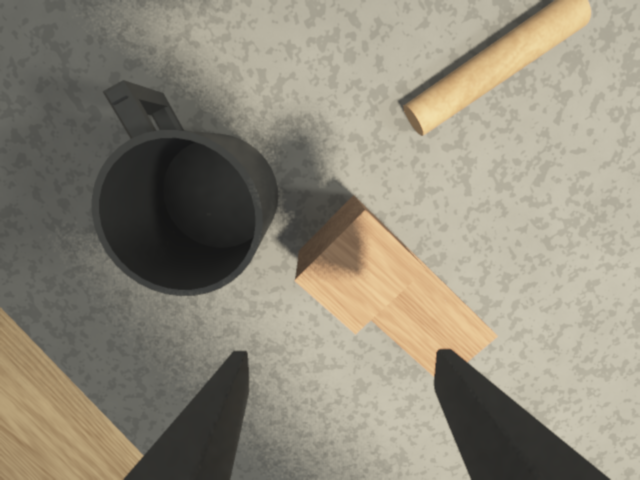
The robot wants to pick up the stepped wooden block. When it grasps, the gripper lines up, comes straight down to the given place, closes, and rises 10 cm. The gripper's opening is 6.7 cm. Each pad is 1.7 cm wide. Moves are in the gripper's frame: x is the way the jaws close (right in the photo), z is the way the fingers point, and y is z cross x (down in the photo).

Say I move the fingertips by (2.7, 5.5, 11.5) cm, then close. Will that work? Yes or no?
No

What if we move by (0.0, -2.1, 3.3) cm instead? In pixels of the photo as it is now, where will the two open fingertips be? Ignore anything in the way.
(259, 281) and (414, 280)

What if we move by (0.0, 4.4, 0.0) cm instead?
(254, 469) and (425, 467)

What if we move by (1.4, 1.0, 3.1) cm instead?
(292, 347) and (442, 346)

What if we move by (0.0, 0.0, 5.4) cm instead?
(267, 305) and (400, 304)

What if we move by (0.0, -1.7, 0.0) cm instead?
(246, 327) and (438, 325)

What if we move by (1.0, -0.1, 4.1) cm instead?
(284, 315) and (428, 314)

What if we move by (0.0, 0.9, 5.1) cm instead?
(267, 324) and (400, 323)

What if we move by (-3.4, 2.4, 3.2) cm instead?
(189, 374) and (335, 373)
